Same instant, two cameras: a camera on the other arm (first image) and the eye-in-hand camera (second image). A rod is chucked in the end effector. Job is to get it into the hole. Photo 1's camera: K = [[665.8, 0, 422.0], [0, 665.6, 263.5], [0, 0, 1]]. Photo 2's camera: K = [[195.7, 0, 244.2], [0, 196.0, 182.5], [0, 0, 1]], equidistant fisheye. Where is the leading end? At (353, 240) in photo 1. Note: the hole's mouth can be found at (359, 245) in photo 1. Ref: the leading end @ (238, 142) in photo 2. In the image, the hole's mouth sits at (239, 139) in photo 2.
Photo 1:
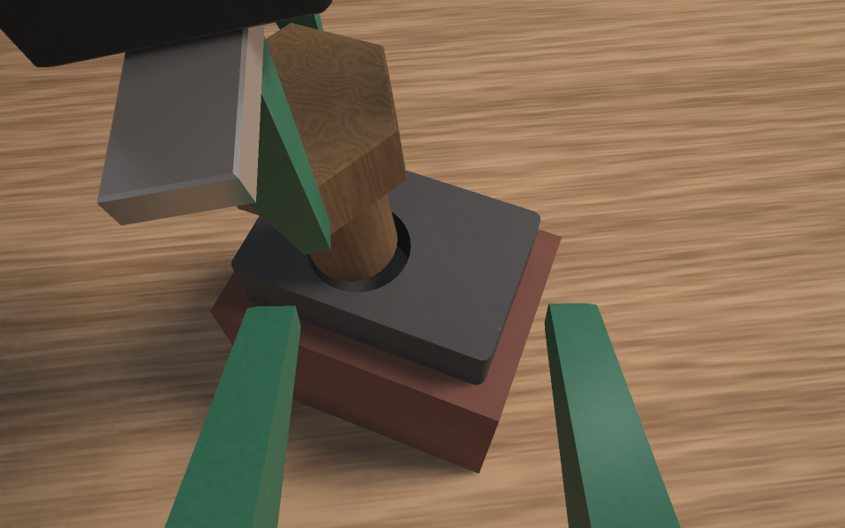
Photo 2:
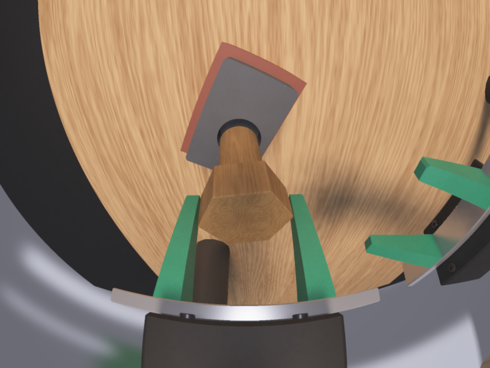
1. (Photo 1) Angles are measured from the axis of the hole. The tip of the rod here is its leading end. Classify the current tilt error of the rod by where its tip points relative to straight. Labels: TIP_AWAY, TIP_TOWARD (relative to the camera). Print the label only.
TIP_AWAY

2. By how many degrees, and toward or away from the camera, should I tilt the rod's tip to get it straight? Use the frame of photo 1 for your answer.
4 degrees, toward the camera.

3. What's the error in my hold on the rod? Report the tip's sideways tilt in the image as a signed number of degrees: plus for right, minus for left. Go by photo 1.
6°

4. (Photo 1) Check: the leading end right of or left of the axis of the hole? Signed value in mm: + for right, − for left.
-1.4
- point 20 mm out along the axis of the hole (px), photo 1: (353, 208)
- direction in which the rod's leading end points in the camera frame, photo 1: [0.08, 0.41, 0.91]
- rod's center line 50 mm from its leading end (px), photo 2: (243, 198)
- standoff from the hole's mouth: 2.7 mm
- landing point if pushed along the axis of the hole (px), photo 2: (238, 141)
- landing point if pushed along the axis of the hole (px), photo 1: (354, 245)

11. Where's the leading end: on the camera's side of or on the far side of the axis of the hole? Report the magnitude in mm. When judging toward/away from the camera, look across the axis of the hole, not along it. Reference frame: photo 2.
far side, 1.5 mm

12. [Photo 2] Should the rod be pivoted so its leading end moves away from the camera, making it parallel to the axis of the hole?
yes

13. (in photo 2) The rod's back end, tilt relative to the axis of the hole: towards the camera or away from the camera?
away

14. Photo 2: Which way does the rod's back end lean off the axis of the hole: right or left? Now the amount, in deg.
right, 5°

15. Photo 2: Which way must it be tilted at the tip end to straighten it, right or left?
right
